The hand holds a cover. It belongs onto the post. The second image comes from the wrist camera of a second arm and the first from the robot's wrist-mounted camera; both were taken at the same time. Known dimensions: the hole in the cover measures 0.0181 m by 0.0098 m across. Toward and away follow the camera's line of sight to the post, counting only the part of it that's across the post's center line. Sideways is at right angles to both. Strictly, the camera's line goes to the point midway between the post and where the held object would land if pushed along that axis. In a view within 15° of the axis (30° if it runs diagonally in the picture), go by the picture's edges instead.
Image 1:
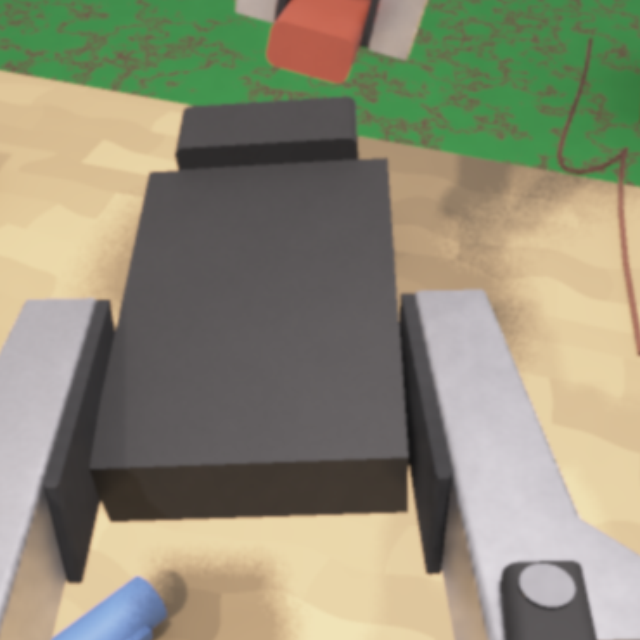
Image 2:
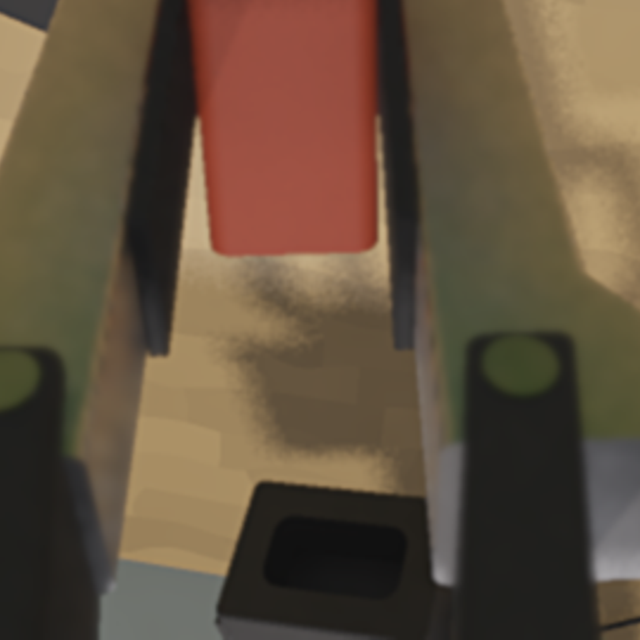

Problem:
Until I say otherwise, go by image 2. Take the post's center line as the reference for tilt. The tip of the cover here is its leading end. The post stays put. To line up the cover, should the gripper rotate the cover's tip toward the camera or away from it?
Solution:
Rotate the tip 11° away from the camera.
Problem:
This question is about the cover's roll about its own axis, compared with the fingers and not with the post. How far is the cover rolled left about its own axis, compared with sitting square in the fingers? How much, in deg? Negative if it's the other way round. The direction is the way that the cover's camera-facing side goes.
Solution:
4
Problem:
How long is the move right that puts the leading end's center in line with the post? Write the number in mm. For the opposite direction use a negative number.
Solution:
-3
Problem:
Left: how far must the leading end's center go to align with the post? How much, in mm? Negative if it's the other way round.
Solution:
3
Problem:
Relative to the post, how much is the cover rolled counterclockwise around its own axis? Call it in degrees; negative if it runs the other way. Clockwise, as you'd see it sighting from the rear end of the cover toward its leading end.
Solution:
16
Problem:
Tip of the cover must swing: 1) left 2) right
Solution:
2
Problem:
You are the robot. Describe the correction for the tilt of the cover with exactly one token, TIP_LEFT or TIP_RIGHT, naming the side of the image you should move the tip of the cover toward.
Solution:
TIP_RIGHT
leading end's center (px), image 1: x=274, y=151
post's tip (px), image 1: x=309, y=52
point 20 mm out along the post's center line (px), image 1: x=291, y=83
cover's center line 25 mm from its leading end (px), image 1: x=267, y=252
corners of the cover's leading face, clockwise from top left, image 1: x=181, y=105, x=355, y=94, x=360, y=193, x=201, y=202
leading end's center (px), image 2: x=334, y=556
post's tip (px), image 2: x=294, y=227
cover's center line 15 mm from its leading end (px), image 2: x=359, y=612
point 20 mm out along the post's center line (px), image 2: x=301, y=369
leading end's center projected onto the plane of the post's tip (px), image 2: x=323, y=226
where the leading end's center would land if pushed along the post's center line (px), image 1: x=323, y=57
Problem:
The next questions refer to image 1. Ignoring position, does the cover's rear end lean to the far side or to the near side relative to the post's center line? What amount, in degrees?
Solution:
8° to the far side
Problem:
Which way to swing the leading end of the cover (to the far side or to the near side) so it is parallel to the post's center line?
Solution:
far side
